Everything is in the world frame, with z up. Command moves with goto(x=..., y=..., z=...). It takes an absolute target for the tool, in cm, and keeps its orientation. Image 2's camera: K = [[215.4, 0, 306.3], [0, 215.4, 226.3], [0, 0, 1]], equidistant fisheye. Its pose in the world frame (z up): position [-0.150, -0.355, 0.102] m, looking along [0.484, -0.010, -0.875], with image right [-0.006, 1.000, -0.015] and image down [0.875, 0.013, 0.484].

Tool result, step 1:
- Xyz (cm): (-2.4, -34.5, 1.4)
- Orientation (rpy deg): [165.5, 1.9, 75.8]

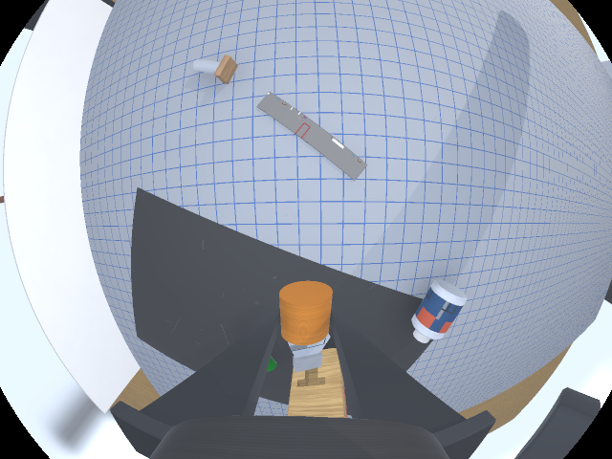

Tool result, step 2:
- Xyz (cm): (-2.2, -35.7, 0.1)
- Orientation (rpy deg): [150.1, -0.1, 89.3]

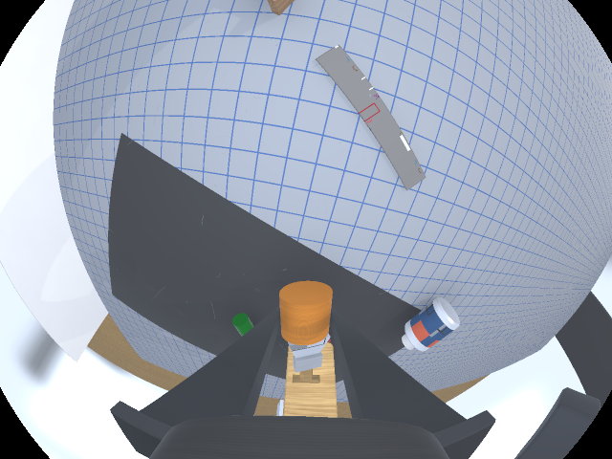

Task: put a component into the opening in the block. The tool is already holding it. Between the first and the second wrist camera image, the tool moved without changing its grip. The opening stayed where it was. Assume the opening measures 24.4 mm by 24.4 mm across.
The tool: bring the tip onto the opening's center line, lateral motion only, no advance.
goto(x=-2.2, y=-35.5, z=0.3)

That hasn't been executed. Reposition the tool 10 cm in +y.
goto(x=-2.2, y=-25.7, z=0.1)

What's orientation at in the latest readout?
[150.1, -0.1, 89.3]
